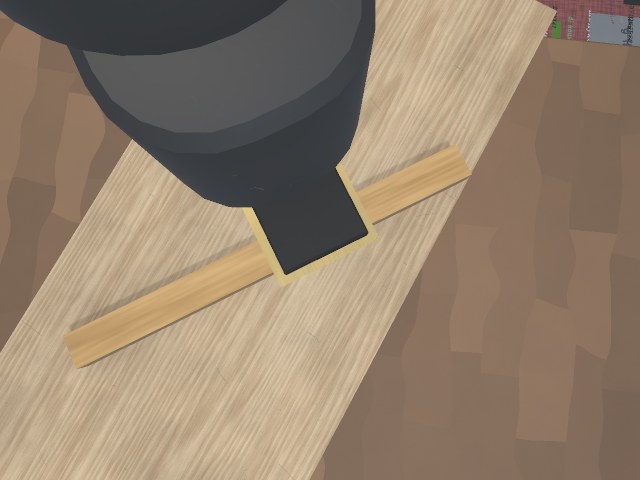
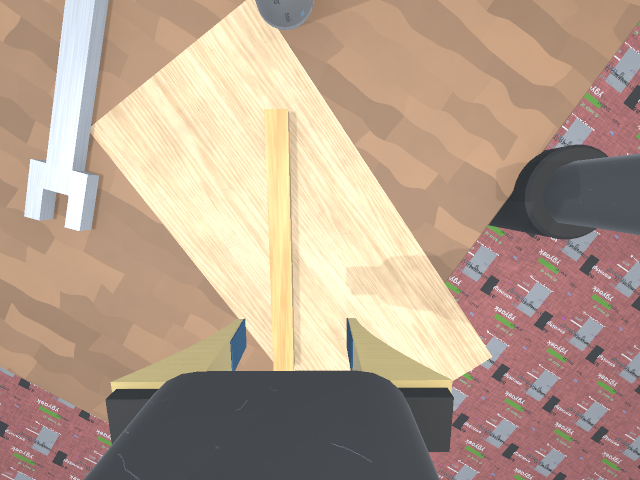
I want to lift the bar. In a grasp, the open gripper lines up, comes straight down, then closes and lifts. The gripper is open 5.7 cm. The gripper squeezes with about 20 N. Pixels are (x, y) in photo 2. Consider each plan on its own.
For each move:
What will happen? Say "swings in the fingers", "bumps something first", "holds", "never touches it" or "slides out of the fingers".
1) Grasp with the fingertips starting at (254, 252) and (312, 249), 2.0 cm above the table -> never touches it
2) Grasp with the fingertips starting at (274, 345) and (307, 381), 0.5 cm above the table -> bumps something first
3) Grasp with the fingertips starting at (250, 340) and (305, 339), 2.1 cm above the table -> never touches it
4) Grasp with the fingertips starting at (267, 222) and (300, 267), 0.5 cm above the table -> bumps something first
